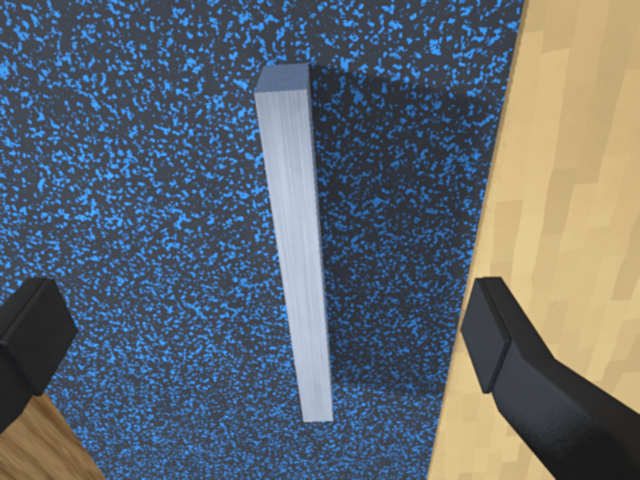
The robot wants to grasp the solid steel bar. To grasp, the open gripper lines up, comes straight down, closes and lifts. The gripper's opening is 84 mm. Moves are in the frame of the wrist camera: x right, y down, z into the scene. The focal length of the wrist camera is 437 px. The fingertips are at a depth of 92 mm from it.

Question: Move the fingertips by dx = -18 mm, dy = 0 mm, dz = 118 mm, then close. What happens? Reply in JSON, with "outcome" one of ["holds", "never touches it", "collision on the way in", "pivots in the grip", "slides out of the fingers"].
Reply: {"outcome": "holds"}

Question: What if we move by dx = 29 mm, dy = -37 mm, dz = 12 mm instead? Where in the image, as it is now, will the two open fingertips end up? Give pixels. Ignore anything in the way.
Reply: (219, 140) and (570, 140)

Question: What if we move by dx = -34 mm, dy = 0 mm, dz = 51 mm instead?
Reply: (54, 281) and (311, 281)

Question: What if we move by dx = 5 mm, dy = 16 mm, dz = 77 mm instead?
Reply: (195, 316) and (411, 316)

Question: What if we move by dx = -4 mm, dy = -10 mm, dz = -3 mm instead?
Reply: (40, 259) and (454, 258)

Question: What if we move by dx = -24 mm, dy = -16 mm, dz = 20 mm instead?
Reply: (18, 229) and (346, 229)

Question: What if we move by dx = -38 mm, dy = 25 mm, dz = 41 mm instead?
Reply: (20, 366) and (296, 365)
